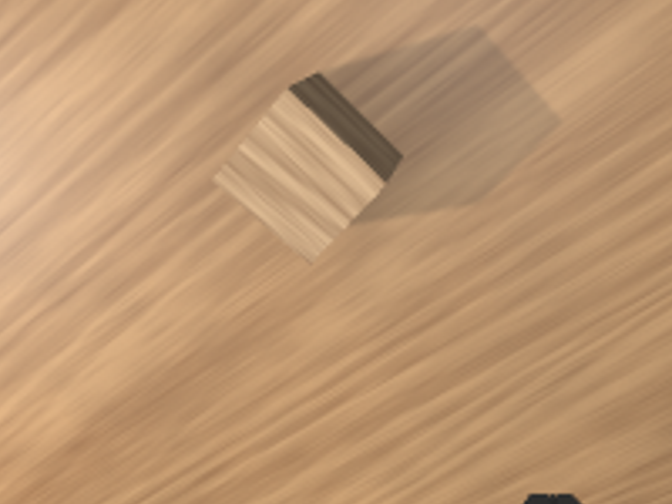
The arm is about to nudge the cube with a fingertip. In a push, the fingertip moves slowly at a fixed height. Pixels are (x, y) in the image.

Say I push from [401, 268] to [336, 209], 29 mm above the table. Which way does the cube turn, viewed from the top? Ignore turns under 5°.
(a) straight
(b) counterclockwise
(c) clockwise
a
